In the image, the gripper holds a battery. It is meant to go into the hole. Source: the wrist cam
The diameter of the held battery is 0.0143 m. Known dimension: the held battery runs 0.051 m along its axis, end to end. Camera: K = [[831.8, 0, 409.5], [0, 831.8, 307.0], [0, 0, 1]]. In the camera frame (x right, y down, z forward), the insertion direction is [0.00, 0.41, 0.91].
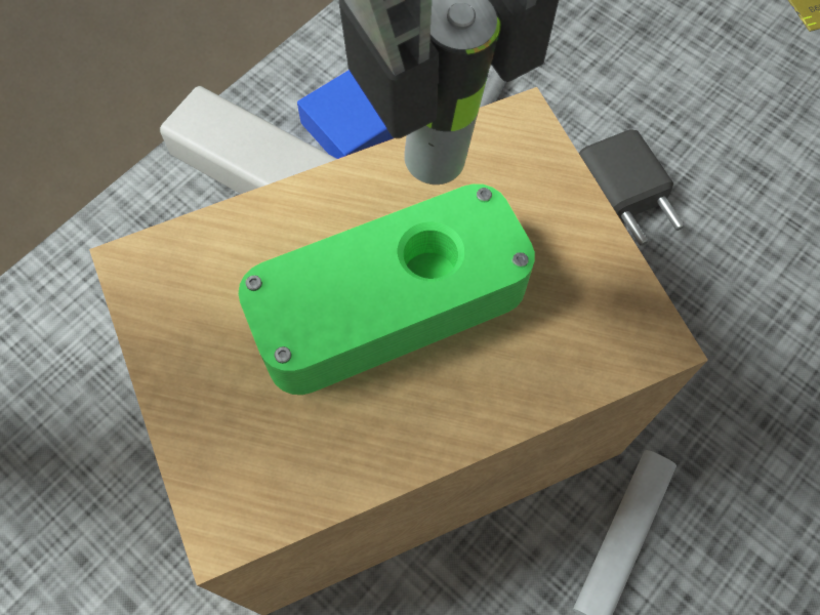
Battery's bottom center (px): (434, 158)
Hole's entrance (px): (430, 251)
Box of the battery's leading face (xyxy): [404, 131, 465, 185]
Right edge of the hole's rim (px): (458, 252)
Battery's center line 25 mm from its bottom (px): (445, 97)
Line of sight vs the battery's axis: 29 deg
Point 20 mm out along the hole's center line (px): (432, 214)
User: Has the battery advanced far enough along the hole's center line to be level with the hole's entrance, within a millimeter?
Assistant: No
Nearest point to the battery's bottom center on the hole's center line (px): (435, 159)
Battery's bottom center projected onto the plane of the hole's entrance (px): (430, 249)
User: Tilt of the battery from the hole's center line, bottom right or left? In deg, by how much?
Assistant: 4 deg left
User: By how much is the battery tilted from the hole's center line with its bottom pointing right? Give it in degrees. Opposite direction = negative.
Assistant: -4
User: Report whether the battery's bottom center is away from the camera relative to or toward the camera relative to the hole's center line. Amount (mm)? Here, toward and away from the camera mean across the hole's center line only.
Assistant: 0 mm
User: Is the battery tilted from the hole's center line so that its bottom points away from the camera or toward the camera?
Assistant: Away
